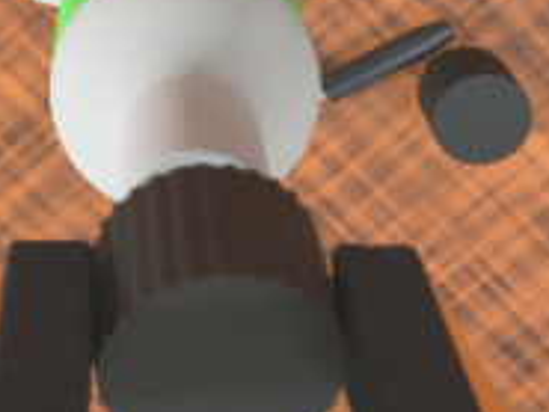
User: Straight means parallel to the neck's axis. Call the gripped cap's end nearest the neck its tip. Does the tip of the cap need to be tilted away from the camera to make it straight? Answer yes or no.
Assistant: yes
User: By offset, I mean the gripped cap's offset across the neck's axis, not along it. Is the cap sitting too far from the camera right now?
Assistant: No
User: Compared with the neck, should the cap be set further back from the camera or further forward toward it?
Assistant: Further back
